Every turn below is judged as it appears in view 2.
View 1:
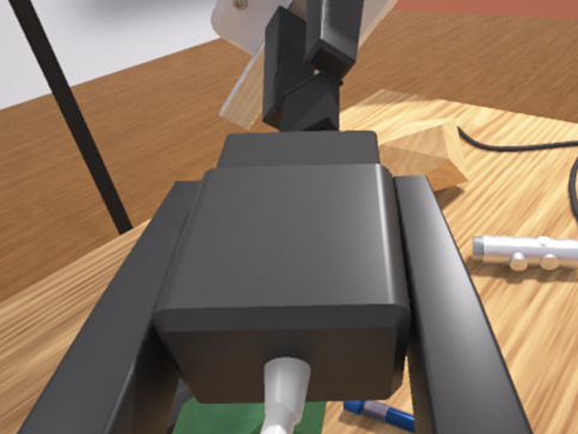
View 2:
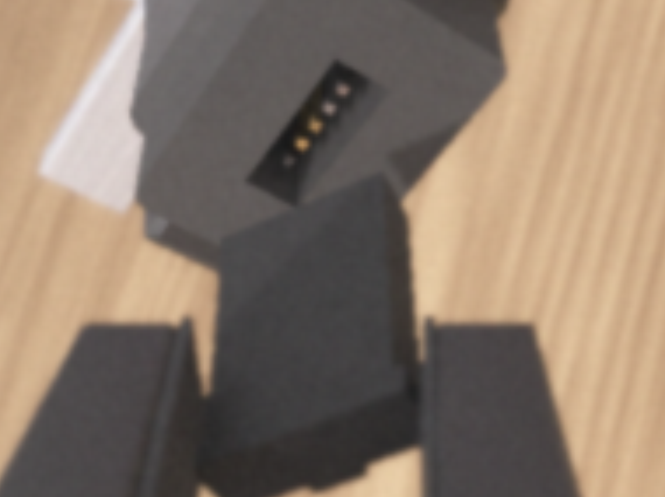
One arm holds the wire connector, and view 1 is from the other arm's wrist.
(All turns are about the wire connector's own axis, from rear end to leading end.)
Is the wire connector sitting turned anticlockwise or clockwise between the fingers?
Anticlockwise
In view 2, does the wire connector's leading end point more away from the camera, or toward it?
Away
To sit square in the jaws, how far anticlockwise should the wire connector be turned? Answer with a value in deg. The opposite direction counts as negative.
-24
